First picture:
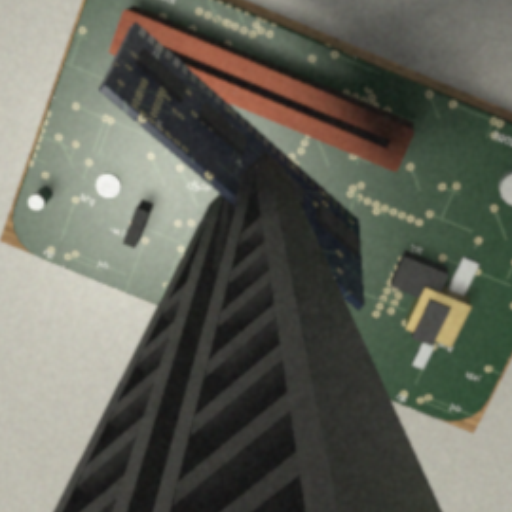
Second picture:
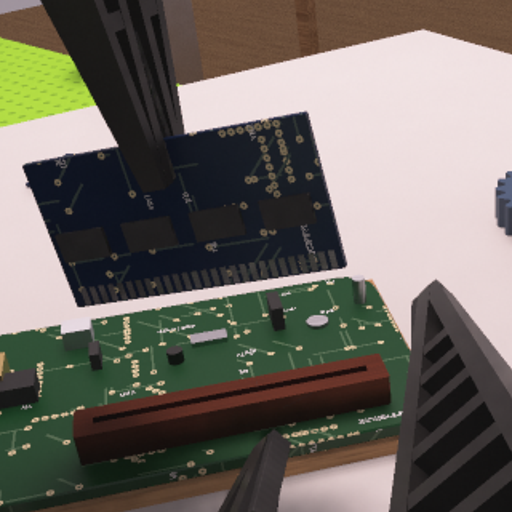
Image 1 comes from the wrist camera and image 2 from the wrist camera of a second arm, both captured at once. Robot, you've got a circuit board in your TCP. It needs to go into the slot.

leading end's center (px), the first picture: (249, 126)
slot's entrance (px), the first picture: (261, 91)
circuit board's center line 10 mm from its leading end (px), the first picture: (246, 150)
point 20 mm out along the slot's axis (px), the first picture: (248, 114)
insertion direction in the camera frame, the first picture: [0.07, -0.27, 0.96]
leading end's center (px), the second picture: (209, 287)
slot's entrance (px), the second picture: (234, 393)
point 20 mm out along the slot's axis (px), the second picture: (219, 310)
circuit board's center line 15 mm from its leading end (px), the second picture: (185, 215)
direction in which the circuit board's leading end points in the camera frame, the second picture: [0.21, 0.88, 0.43]
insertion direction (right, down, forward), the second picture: [0.05, 0.85, 0.52]
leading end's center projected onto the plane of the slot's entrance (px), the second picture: (227, 392)
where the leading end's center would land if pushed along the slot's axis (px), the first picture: (265, 97)
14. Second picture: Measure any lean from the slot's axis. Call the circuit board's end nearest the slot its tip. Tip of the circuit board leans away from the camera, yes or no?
No
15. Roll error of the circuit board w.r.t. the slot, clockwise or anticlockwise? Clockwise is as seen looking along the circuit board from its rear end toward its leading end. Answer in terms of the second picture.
clockwise
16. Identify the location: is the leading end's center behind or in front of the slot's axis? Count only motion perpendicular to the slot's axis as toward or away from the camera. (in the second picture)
behind
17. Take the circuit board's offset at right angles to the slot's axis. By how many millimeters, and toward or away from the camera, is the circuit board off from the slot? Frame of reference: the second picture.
0.8 mm away from the camera.
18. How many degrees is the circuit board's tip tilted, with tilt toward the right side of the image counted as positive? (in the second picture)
8°
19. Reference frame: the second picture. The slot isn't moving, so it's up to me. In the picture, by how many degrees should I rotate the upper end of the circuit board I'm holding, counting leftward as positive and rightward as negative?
-8°
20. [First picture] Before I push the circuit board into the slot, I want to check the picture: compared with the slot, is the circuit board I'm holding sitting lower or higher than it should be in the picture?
lower
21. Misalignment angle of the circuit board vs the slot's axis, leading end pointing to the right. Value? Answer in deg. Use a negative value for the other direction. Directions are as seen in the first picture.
-4
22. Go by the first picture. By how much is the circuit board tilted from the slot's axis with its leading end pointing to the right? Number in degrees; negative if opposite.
-4
